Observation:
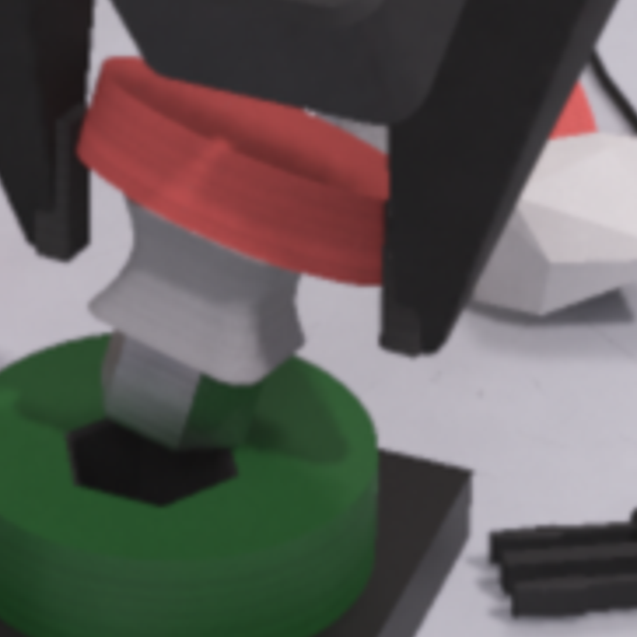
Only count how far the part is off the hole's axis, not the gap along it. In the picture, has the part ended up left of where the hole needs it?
No
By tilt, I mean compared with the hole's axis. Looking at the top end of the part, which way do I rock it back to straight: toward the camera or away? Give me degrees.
Toward the camera, 5°
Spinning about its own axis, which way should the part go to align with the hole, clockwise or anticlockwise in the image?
It should go anticlockwise.
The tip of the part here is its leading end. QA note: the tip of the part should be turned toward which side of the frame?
Right
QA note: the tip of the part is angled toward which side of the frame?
Left
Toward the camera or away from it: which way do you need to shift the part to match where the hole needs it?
Toward
